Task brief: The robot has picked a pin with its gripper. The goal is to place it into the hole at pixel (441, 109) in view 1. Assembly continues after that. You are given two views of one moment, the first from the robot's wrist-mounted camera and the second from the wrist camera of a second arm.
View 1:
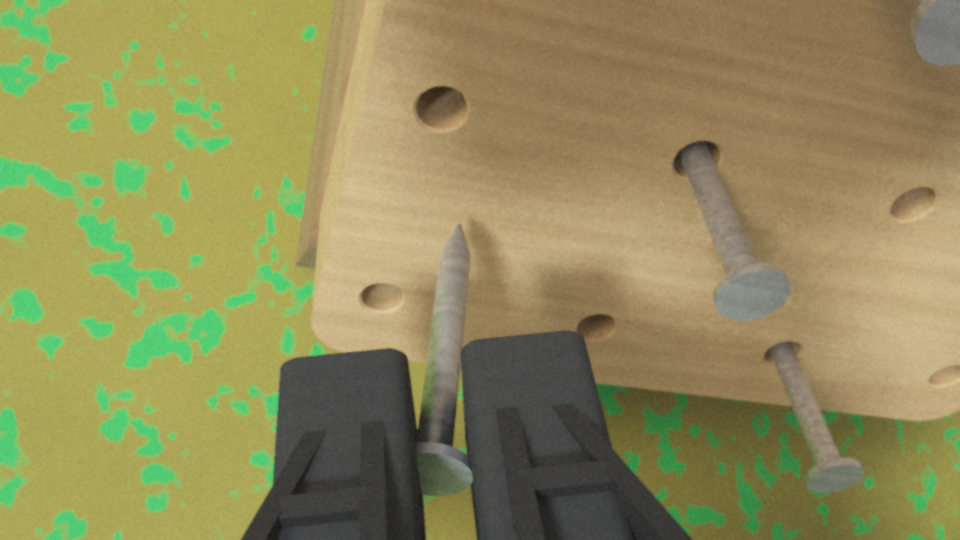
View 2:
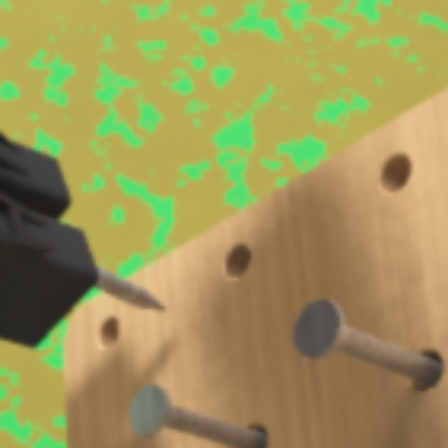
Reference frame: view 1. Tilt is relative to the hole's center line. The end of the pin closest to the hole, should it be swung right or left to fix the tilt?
It should be swung left.
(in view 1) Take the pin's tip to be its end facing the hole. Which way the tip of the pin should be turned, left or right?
It should be turned to the left.
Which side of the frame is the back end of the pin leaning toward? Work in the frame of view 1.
Left
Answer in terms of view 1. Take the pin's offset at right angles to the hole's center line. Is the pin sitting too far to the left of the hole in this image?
No
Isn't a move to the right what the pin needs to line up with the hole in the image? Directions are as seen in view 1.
No
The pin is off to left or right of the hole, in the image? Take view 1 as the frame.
Right
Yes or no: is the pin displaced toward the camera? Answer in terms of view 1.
No
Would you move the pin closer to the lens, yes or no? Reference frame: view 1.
Yes
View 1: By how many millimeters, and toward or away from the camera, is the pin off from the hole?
12.3 mm away from the camera.
